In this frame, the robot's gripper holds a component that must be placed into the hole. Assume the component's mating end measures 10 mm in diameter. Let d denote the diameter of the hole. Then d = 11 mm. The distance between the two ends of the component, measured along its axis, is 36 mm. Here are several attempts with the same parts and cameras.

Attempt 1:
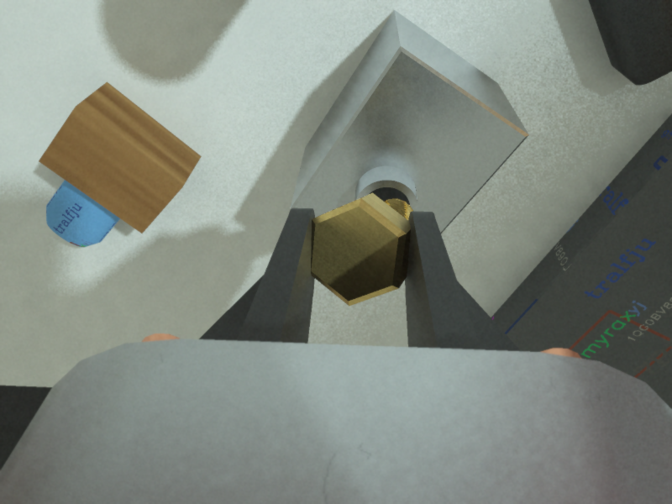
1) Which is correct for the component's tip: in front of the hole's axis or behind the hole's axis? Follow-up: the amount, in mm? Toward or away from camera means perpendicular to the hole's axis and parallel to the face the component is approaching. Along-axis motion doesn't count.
in front, 0.2 mm

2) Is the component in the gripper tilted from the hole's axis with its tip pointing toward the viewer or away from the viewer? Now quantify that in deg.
away, 22.6°

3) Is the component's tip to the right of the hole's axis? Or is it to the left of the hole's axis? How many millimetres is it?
right, 1.8 mm

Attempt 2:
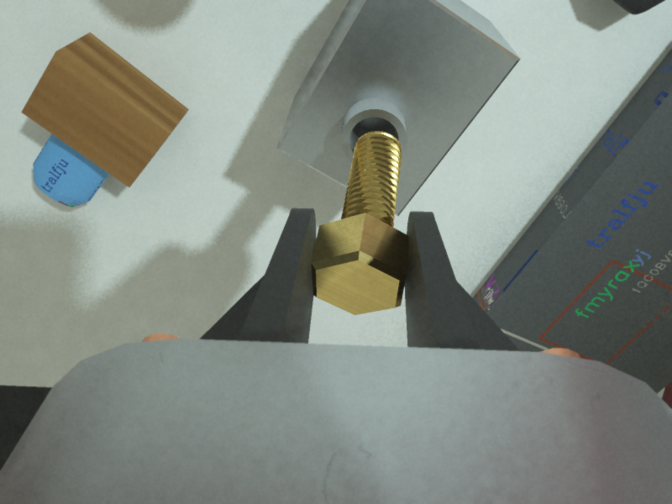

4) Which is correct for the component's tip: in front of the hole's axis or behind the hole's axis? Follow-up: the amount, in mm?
in front, 1.7 mm

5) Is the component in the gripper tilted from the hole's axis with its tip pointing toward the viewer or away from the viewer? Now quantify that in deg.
toward, 16.0°

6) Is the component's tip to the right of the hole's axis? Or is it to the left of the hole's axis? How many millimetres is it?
right, 1.0 mm

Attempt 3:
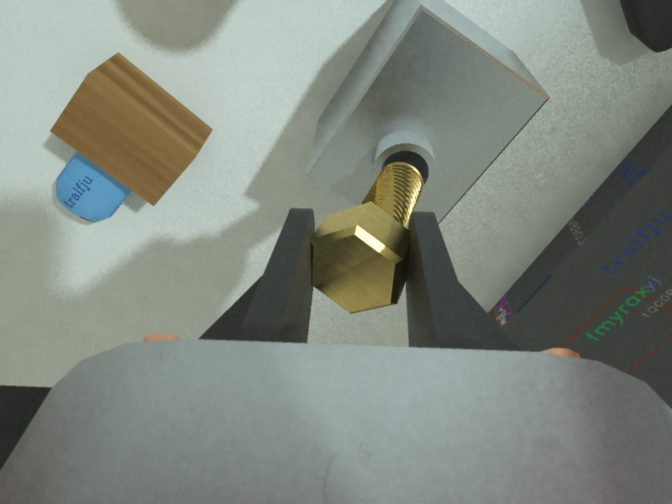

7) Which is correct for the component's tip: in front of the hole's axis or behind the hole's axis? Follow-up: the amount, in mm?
in front, 1.5 mm

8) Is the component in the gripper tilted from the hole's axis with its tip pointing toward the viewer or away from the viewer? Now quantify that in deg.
away, 3.5°

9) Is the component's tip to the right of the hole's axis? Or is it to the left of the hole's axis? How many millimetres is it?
left, 0.9 mm

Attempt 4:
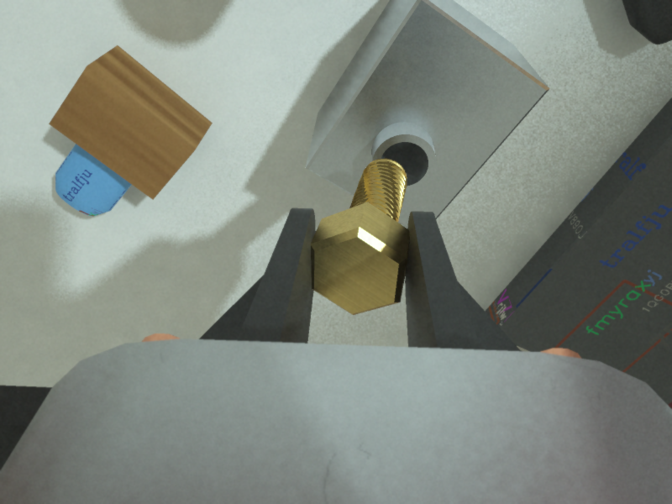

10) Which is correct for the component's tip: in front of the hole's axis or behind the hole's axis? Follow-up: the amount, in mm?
in front, 0.7 mm

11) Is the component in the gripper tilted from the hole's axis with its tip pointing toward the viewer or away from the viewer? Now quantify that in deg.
away, 1.2°

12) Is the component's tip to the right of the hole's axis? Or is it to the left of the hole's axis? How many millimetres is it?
left, 4.4 mm
